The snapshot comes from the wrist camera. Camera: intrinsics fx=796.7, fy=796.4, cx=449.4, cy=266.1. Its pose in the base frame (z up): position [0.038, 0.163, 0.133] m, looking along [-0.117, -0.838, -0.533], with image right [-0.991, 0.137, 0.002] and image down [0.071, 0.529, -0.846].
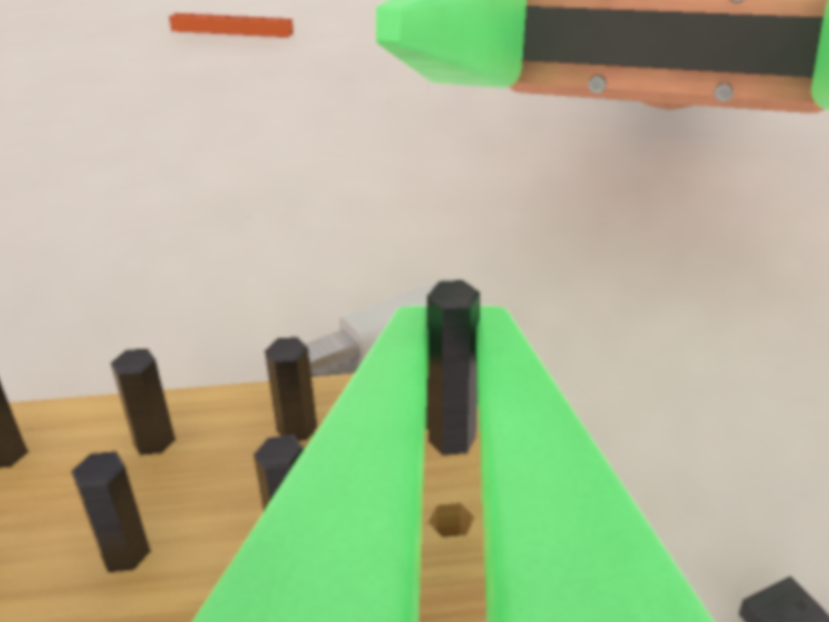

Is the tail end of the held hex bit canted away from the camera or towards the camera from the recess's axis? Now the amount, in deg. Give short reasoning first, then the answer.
If it were straight, the held hex bit would be seen about 45° from end-on
It's seen about 45° from end-on
Its tail end leans 45 - 45 = 0°
=> 0°
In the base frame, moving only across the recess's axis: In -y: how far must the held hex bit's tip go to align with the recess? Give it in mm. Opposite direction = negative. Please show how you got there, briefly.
Move right ≈ -0.1 mm, along [-0.99, 0.14, 0.00]
Move away from the camera ≈ -2.6 mm, along [-0.14, -0.99, 0.00]
y: -0.1 × 0.14 + -2.6 × -0.99 = 2.6 mm
=> -2.6
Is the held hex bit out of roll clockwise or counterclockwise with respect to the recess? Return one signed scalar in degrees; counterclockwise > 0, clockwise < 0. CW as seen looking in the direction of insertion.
0
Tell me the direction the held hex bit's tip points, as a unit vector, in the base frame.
[0.00, 0.00, -1.00]
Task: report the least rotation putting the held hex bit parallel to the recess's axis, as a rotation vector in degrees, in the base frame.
[0, 0, 0]
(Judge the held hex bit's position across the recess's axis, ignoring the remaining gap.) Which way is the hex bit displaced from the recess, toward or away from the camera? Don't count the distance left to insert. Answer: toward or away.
away
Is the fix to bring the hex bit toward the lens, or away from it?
Toward the lens, 2.6 mm.
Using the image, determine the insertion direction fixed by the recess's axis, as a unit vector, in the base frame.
[0.00, 0.00, -1.00]
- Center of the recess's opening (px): (451, 519)
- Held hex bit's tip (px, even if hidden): (452, 441)
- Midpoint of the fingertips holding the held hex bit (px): (451, 318)
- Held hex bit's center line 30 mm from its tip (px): (453, 303)
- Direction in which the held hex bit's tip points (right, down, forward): [-0.01, 0.85, 0.53]
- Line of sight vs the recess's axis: 40°
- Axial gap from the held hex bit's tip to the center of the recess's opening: 17.4 mm
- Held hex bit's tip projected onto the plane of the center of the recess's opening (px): (451, 508)
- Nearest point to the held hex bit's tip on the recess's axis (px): (451, 452)
